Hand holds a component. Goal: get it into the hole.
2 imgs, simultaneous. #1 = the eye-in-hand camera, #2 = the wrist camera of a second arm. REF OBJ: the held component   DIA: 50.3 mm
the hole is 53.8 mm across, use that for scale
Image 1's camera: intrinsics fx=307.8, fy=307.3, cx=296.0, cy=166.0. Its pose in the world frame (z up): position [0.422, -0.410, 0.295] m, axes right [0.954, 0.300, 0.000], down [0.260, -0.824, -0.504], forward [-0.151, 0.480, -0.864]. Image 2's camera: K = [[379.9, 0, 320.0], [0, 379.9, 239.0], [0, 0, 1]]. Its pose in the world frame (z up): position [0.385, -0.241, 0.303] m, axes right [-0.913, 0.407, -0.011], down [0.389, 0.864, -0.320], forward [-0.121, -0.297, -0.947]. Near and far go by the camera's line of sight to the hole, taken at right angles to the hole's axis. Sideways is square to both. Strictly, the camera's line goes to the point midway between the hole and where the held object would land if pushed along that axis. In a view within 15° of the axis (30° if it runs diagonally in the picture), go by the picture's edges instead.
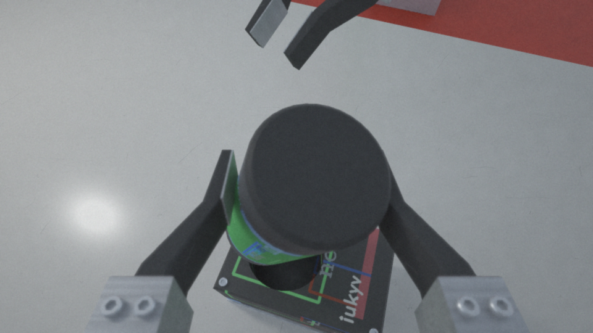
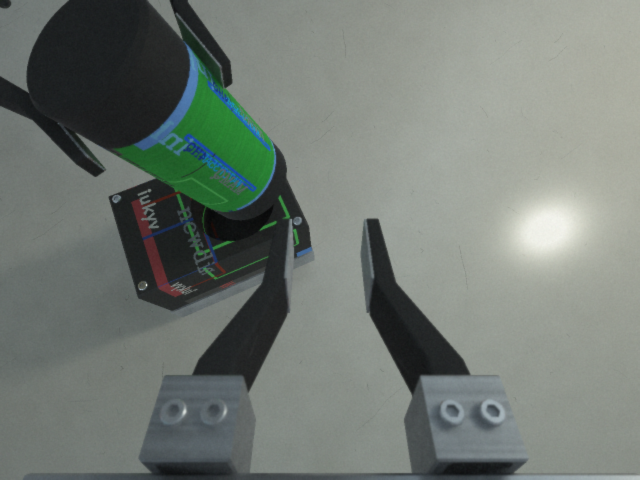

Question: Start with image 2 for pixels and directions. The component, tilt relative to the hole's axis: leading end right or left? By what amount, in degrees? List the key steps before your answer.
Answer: Leading end at (248, 179)
50 mm back along its center line: (194, 136)
If it were straight, that would be at (227, 127)
The difference has a component of 33.2 px left
At about 2.22 px/mm, that's 33.2 / 2.22 = 15.0 mm
Its top leans asin(15.0 / 50) = 17° that way, so its leading end points right
So: 17 degrees right
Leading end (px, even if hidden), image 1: (265, 224)
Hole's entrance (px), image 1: (285, 250)
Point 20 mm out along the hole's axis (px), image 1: (285, 241)
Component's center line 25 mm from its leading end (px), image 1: (273, 217)
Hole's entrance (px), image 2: (232, 201)
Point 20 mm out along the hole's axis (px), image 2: (224, 187)
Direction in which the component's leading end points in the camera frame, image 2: [0.32, 0.26, 0.91]
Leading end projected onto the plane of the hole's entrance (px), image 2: (256, 199)
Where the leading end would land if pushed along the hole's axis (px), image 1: (268, 237)

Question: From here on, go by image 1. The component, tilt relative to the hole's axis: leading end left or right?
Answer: Left

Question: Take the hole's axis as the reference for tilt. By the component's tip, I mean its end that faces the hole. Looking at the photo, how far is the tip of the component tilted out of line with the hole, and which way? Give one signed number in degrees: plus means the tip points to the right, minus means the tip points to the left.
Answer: -13°
